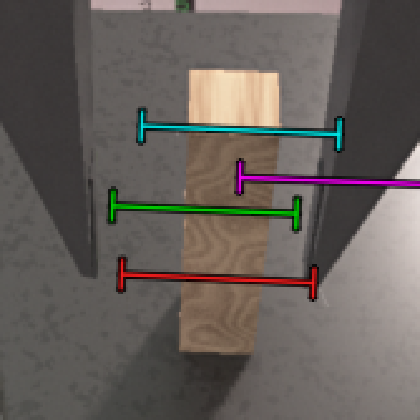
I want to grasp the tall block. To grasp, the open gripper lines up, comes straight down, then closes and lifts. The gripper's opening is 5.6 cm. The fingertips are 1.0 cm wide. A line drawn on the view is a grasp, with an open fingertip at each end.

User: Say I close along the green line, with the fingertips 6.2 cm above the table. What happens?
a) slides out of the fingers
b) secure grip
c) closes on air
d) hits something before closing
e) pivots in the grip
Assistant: b
